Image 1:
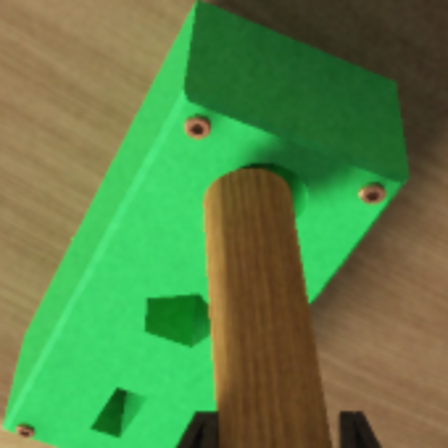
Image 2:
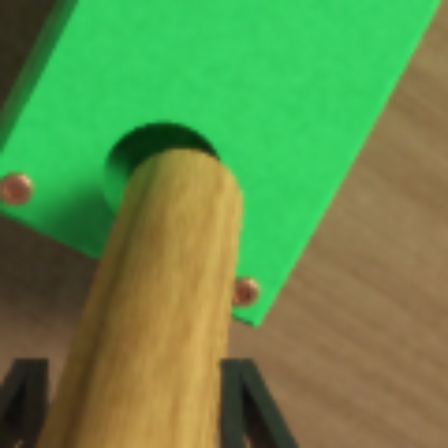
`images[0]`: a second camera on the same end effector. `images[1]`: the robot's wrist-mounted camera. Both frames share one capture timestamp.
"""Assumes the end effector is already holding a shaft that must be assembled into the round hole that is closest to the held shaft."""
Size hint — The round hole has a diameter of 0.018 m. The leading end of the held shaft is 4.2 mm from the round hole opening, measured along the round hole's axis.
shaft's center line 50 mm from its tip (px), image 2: (146, 364)
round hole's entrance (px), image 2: (162, 178)
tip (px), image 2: (182, 205)
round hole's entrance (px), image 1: (263, 197)
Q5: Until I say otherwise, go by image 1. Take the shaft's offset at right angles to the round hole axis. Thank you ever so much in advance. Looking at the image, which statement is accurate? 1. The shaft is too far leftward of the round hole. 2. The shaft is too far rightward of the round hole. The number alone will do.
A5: 1
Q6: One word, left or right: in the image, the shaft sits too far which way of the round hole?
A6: left
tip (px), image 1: (247, 202)
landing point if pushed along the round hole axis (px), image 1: (248, 187)
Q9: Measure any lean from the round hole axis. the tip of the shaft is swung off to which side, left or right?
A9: left
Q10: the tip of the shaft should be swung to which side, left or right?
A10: right
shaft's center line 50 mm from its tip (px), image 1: (270, 409)
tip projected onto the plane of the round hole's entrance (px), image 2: (182, 194)
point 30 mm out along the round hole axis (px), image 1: (259, 309)
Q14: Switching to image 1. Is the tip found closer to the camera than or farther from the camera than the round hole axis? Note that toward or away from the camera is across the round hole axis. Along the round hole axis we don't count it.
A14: closer
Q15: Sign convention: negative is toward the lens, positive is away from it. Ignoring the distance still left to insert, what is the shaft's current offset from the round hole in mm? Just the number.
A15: -2.4
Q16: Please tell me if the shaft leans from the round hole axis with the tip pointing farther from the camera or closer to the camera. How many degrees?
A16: farther, 1°
